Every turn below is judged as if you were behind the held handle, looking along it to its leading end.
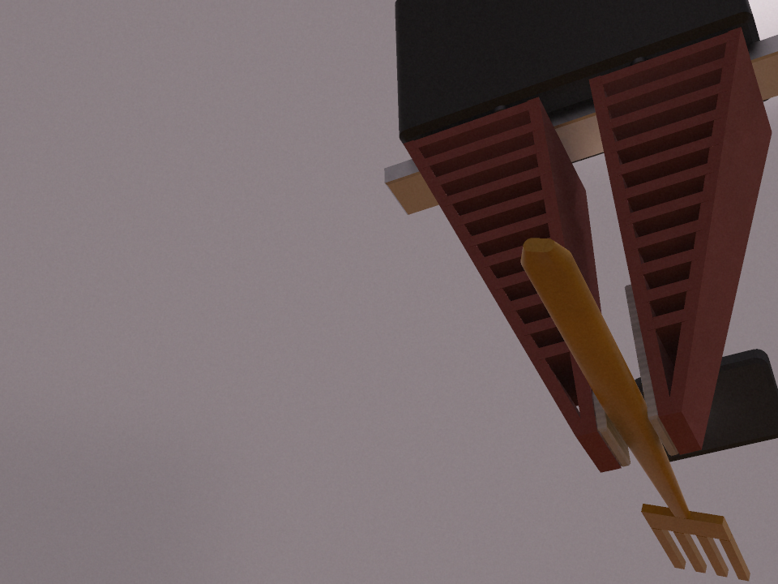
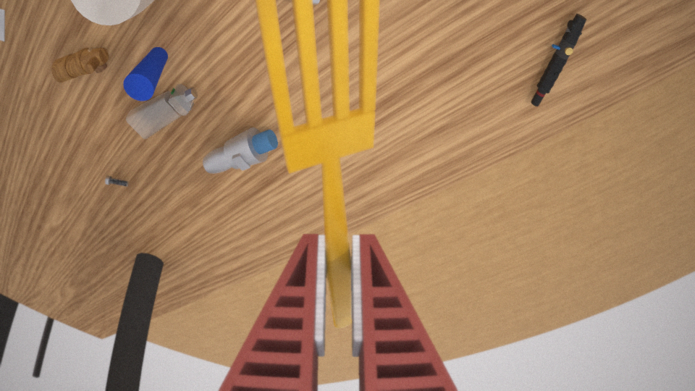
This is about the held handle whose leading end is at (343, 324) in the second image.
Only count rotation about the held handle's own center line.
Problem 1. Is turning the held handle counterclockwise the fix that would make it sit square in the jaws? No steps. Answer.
No
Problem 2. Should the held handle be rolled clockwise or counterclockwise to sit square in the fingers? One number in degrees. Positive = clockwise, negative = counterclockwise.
21
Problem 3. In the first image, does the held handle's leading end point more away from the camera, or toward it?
Toward
